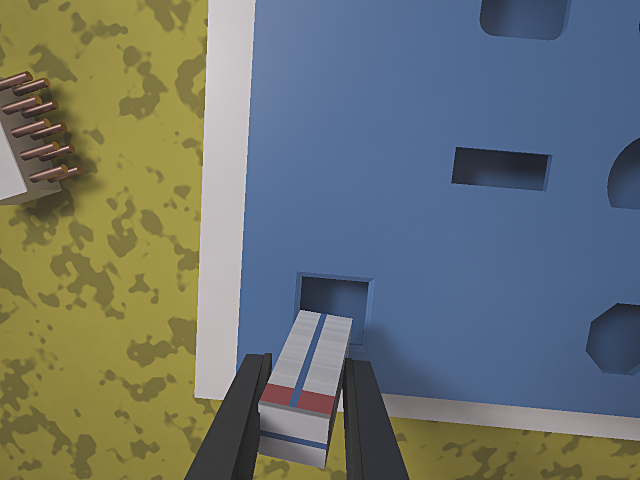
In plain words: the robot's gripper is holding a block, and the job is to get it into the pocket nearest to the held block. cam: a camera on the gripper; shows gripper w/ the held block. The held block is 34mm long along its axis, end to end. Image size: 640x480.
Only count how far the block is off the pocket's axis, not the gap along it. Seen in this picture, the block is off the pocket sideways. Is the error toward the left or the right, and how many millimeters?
Toward the left, 1.7 mm
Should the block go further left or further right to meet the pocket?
right
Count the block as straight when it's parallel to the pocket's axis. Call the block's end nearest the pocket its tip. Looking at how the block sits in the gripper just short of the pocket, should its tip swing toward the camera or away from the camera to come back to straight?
Its tip should swing 16° away from the camera.
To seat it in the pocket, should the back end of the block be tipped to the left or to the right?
right
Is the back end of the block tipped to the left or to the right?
left
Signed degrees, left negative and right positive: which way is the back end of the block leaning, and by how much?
-7°
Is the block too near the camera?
No
